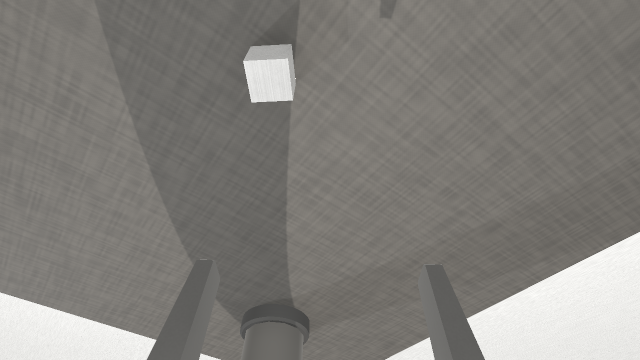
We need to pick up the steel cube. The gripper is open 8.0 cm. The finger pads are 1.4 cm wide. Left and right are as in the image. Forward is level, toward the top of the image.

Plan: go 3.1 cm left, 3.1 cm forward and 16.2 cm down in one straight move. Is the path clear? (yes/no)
no
